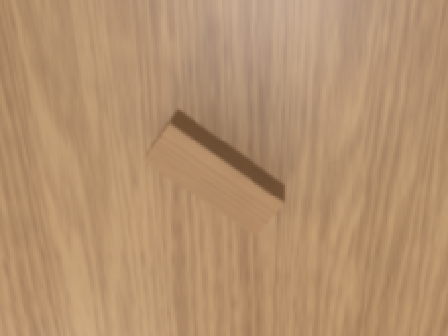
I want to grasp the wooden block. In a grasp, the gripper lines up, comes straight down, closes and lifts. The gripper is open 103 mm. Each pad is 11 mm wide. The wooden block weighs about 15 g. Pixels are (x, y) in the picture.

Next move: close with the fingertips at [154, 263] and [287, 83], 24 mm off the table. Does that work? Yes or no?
No
